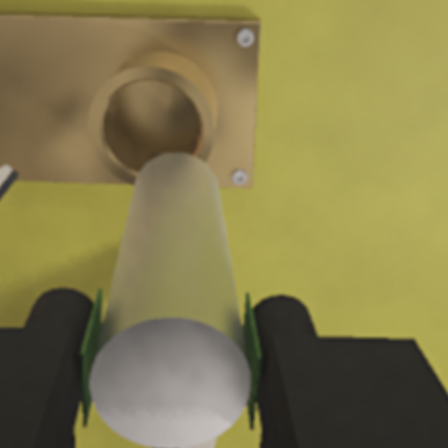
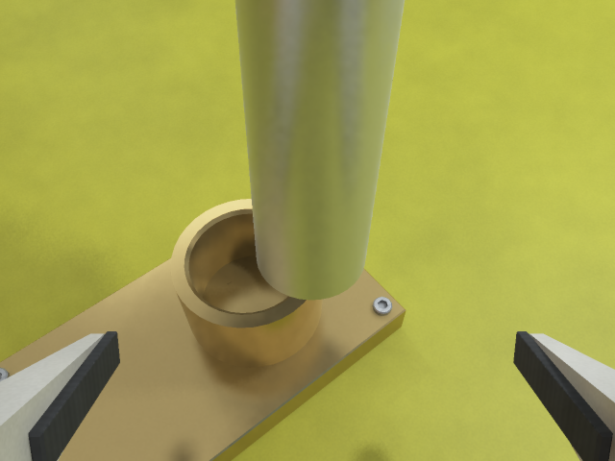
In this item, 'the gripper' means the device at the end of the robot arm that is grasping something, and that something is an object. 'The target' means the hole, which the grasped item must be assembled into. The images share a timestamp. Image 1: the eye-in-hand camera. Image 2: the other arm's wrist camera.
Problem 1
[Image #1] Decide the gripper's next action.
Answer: Swing the object's rear end 3° left and 5° to the far side, pivoting on its tip. Shift the object 1.45 cm left and 1.35 cm to the near side. Then slide it straight in.
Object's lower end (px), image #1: [176, 193]
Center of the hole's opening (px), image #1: [151, 130]
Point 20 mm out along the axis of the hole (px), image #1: [143, 149]
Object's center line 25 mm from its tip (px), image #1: [175, 222]
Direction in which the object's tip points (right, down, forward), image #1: [-0.05, -0.38, 0.93]
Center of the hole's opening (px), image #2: [247, 258]
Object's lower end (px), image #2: [310, 254]
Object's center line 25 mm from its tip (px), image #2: [313, 186]
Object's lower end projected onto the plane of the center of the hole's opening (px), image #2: [311, 280]
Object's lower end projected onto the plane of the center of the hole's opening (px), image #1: [180, 178]
